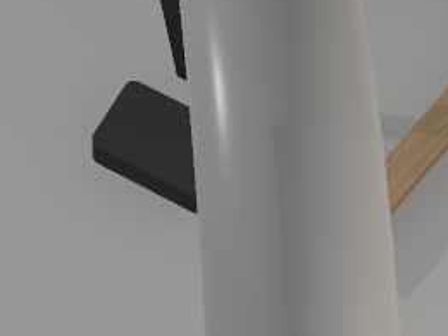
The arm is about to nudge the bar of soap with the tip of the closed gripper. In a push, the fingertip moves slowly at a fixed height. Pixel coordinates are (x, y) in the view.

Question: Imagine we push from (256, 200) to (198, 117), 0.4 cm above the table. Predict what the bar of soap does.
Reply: It slides, and turns counterclockwise by about 40° (seen from above).
